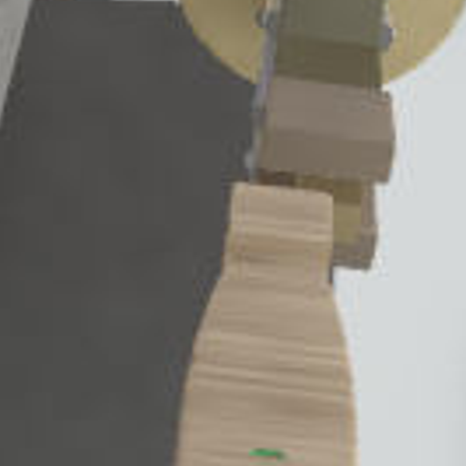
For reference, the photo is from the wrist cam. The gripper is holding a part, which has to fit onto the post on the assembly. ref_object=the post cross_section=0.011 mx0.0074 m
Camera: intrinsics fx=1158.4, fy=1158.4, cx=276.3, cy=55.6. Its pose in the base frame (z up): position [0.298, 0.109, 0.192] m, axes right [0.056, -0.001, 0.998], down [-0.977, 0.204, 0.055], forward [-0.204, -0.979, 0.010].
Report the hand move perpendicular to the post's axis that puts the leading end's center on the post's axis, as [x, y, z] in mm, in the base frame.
[-9.3, -0.9, 9.5]
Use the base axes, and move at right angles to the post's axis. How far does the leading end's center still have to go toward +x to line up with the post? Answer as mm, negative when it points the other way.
-9.3
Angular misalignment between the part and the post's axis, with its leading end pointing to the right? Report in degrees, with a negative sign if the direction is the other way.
1
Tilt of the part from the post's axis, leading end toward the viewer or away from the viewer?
toward
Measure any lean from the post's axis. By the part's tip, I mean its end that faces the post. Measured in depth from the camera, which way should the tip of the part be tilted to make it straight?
Away from the camera
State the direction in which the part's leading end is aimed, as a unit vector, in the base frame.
[0.17, -0.98, 0.02]
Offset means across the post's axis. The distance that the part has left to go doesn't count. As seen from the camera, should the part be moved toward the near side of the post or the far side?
far
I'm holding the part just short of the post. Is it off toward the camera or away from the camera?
It's off toward the camera.
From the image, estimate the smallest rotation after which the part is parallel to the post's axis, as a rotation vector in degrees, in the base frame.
[0, 0, -4]
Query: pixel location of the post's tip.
(329, 221)
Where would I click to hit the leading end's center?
(277, 219)
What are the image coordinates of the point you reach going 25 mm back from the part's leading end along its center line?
(273, 307)
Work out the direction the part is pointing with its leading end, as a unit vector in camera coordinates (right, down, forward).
[0.03, -0.37, 0.93]
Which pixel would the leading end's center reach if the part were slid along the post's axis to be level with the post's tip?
(279, 171)
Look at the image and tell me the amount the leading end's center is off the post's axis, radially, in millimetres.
13.4
